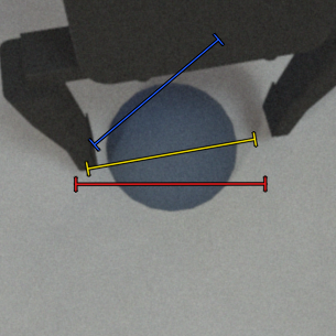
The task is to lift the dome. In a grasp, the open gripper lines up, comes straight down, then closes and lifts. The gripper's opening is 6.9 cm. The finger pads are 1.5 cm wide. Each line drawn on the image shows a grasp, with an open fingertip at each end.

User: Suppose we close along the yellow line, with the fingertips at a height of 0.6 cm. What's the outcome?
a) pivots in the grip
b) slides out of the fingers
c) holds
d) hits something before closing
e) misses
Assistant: c
